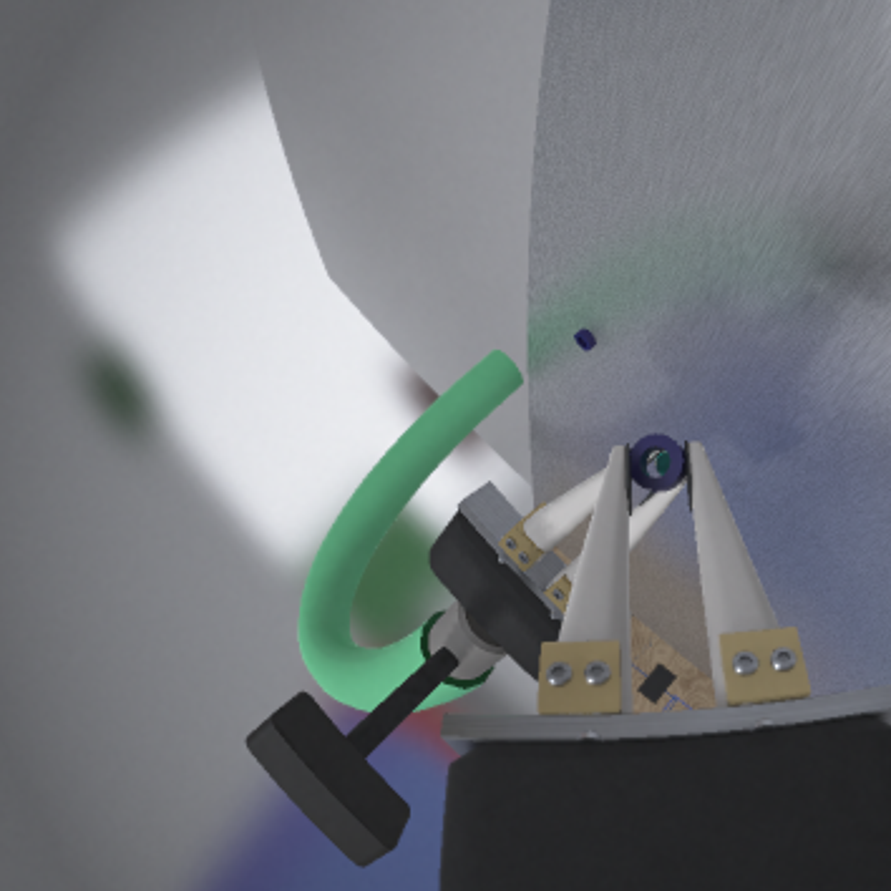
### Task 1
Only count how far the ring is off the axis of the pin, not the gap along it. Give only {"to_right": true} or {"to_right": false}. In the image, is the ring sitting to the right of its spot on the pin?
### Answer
{"to_right": false}
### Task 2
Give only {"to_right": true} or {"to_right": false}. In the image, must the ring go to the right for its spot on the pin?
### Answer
{"to_right": true}
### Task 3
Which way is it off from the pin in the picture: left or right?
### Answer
Left
